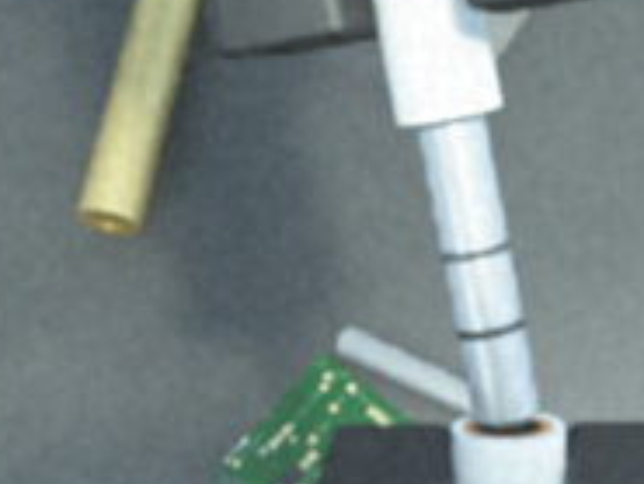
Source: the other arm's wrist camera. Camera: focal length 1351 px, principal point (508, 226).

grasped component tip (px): (508, 421)
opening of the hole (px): (508, 426)
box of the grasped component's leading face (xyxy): [485, 414, 530, 429]
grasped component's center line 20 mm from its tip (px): (469, 219)
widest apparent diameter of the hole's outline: 69 px
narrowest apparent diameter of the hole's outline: 20 px
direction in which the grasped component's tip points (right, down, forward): [0.18, 0.97, 0.15]
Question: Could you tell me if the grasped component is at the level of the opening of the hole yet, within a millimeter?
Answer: yes
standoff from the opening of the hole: 0.5 mm
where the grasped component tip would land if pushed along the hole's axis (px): (508, 426)
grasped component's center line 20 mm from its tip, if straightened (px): (506, 215)
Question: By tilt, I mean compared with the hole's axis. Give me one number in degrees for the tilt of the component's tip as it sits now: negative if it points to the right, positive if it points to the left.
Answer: -10°
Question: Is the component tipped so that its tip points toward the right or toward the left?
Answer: Its tip points toward the right.
